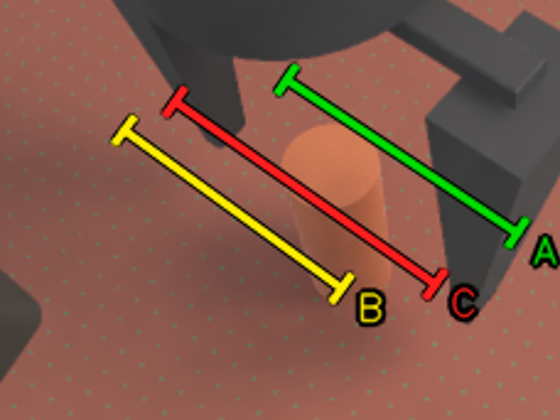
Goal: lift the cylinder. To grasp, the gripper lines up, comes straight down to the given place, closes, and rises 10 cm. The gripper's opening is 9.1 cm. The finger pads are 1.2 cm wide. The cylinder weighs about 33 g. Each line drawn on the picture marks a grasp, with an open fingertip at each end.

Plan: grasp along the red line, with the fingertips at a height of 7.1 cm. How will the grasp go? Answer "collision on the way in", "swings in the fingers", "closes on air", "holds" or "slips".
closes on air
